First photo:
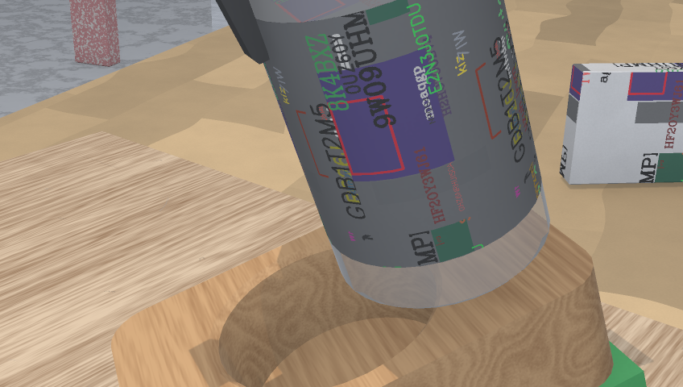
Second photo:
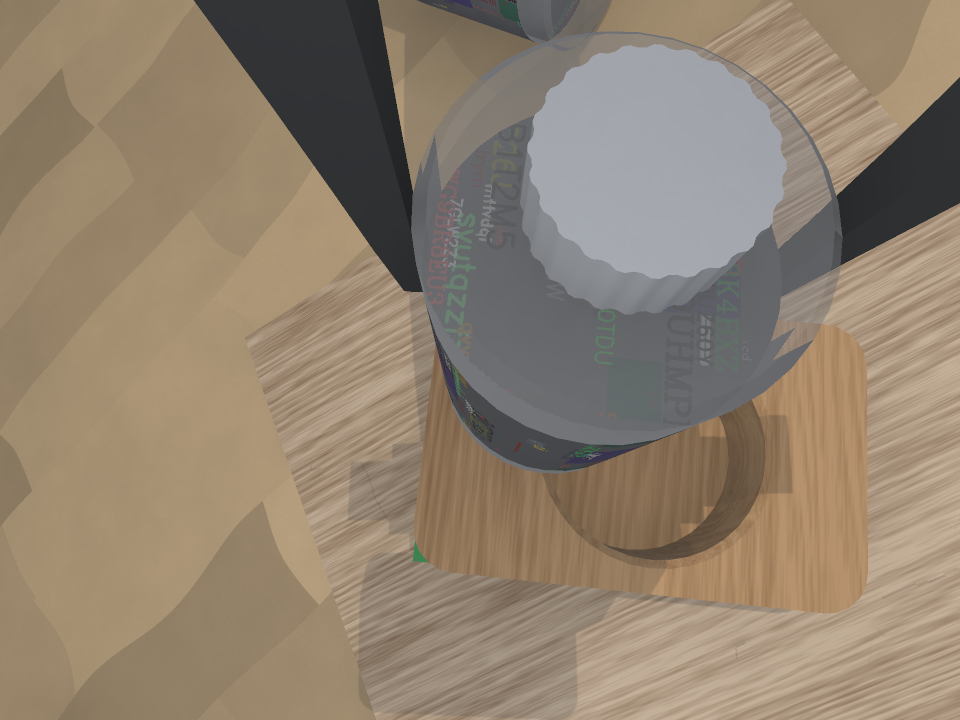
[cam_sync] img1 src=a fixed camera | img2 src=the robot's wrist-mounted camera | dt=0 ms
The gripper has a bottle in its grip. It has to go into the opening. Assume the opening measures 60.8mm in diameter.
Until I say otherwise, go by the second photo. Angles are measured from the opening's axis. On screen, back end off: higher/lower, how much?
Higher, 2°
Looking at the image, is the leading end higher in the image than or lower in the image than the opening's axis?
higher
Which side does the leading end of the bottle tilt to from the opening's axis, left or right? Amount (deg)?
1° left
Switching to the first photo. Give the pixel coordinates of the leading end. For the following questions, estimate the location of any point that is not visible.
(443, 241)
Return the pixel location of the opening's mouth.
(323, 306)
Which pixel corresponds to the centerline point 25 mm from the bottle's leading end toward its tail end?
(419, 158)
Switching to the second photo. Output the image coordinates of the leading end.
(548, 369)
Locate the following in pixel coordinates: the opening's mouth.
(657, 445)
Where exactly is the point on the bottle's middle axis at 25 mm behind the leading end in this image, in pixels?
(561, 345)
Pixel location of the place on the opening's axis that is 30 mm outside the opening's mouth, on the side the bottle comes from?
(691, 437)
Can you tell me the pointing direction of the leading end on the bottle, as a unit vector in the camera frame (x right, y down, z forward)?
[-0.01, 0.22, 0.97]
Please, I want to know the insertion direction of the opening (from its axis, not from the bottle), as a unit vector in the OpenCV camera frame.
[0.00, 0.19, 0.98]
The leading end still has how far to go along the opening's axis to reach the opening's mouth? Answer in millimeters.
13 mm
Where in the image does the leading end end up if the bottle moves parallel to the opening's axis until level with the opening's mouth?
(544, 377)
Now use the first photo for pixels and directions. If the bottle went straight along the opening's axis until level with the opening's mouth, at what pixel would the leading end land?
(455, 281)
